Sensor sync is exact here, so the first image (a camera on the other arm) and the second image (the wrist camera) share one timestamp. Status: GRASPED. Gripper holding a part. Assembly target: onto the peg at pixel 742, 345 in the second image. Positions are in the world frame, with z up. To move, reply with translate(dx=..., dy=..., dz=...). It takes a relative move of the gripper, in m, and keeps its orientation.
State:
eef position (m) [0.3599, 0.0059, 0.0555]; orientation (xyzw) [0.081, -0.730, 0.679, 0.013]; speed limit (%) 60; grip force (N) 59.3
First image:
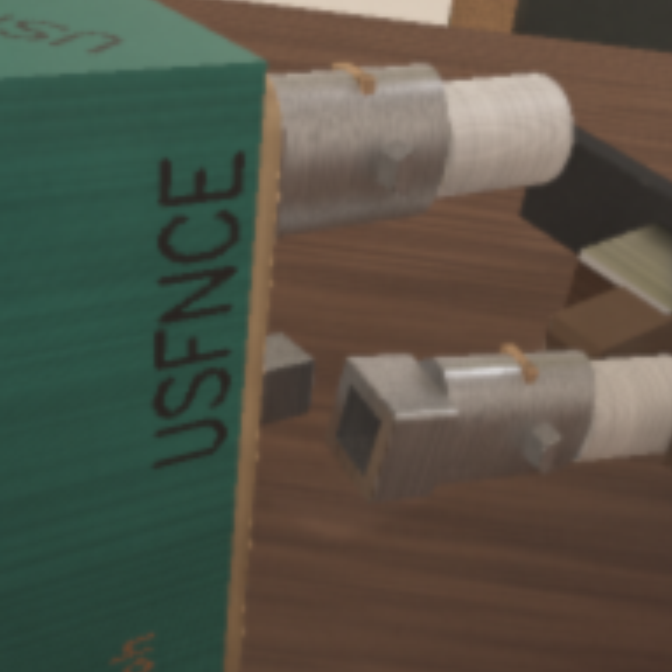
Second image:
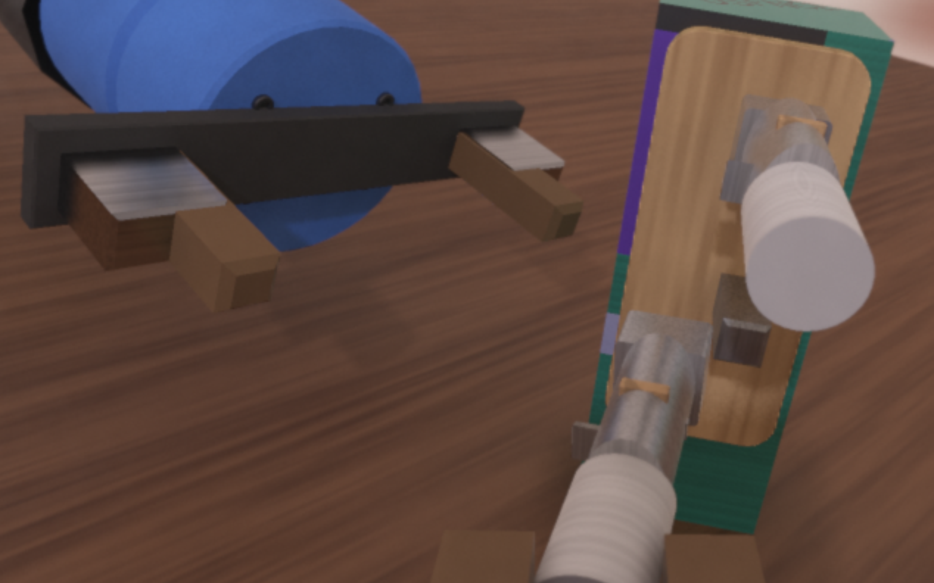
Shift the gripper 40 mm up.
translate(dx=0.0000, dy=0.0000, dz=0.0400)
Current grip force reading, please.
59.3 N
